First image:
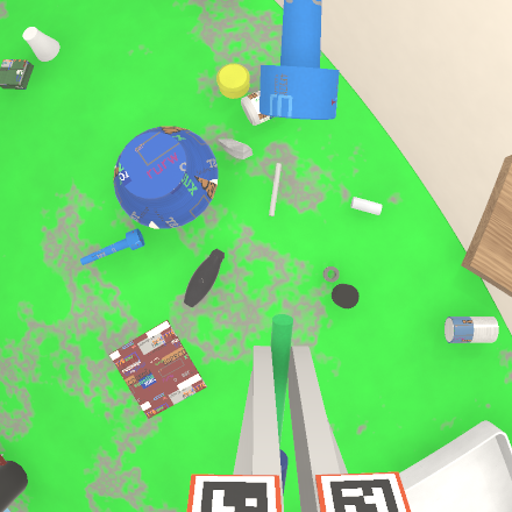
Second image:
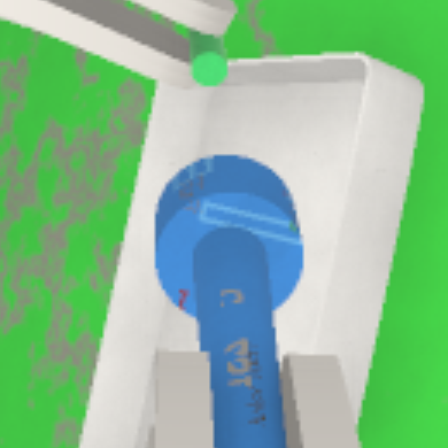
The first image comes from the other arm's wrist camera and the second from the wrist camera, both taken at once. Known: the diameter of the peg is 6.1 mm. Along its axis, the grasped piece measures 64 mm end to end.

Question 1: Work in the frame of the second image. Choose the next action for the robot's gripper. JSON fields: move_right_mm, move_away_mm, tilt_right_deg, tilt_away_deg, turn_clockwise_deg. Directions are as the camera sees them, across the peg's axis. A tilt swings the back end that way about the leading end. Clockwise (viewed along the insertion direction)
{"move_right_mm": 0.0, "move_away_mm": -0.1, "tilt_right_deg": 0, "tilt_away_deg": 0, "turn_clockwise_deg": 0}
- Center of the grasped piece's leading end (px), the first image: (297, 114)
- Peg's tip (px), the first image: (282, 319)
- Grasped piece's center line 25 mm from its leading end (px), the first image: (302, 12)
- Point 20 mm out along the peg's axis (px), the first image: (287, 254)
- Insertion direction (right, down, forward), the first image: [-0.02, 0.81, 0.58]
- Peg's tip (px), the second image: (209, 69)
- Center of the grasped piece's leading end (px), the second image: (225, 218)
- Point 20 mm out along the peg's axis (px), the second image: (214, 113)
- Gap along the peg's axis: 57 mm
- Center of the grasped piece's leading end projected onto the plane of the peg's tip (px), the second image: (209, 70)
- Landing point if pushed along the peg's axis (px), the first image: (283, 319)
